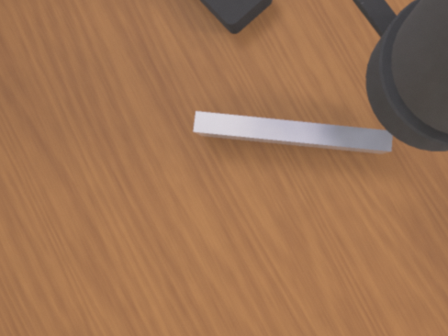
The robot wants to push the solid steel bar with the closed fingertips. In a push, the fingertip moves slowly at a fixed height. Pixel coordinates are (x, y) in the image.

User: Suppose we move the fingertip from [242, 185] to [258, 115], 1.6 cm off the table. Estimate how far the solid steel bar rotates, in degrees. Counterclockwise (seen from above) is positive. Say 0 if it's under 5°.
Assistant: -20

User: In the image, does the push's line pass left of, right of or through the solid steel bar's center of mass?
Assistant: Left of it

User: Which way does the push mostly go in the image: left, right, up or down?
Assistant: up
